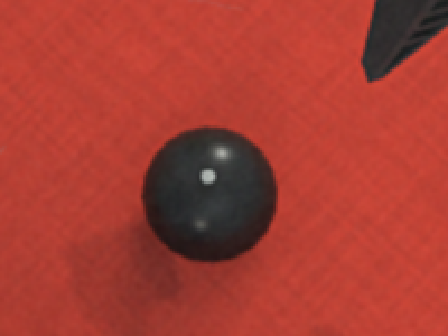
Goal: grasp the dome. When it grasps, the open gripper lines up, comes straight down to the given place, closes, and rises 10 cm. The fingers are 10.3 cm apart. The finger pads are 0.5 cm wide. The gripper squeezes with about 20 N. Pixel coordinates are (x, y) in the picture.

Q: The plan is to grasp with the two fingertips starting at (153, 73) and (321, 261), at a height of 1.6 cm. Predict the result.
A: It slips out of the fingers as they lift.
